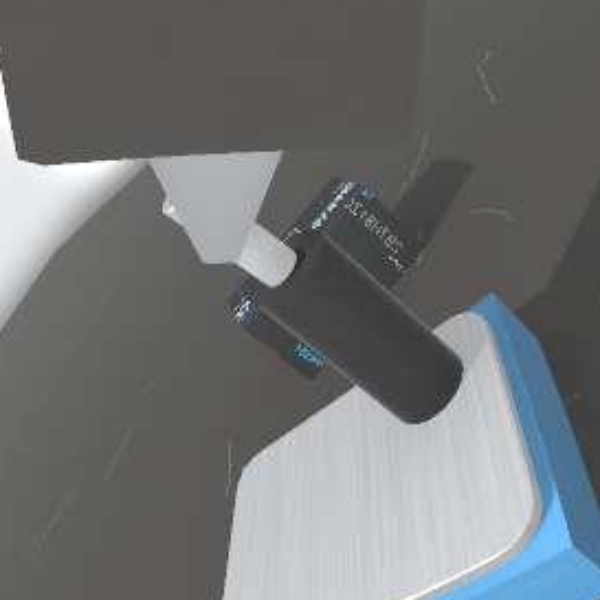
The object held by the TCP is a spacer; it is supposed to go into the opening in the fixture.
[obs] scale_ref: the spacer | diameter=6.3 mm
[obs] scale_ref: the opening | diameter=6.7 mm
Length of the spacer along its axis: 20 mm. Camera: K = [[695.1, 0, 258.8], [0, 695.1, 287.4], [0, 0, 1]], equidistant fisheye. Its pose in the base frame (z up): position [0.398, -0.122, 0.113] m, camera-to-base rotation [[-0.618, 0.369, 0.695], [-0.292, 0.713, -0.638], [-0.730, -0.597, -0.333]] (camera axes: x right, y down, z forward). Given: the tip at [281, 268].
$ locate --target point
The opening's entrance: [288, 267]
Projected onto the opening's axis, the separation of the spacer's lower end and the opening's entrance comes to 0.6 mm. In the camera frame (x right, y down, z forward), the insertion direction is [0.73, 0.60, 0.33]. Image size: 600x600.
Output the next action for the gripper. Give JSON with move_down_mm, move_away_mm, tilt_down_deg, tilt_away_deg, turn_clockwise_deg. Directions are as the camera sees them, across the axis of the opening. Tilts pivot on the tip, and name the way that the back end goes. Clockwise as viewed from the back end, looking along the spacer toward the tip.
{"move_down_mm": -0.8, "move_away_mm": -0.3, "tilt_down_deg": -4, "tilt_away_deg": 8, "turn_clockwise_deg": 0}
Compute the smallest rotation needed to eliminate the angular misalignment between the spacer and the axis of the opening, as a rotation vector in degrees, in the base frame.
[8, 3, 0]
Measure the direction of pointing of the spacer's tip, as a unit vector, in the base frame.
[0.06, -0.15, -0.99]
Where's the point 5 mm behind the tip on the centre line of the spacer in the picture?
[256, 250]
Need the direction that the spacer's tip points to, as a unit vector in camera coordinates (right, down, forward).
[0.73, 0.51, 0.46]
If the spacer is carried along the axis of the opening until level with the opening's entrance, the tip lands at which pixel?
[284, 271]
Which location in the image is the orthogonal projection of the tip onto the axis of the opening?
[285, 264]
